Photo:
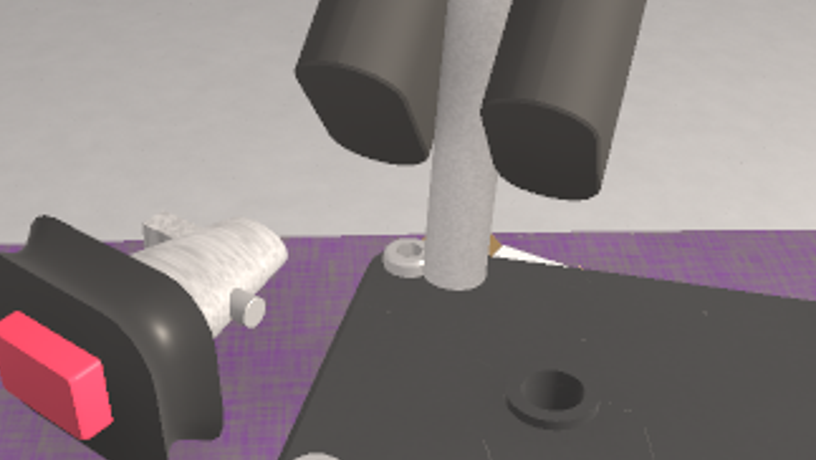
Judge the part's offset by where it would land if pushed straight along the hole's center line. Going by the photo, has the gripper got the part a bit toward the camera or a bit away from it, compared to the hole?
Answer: A bit away from the camera, 3.4 mm.
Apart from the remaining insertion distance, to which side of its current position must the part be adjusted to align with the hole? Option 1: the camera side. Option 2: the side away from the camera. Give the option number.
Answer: 1
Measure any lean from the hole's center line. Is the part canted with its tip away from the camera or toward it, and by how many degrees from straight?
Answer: Tip toward the camera, 2°
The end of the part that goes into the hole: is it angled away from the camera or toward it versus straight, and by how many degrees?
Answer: Toward the camera, 2°
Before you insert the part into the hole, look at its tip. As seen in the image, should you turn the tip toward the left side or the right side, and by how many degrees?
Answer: The right side, 3 degrees
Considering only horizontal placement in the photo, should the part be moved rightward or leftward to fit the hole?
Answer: It should be moved rightward.
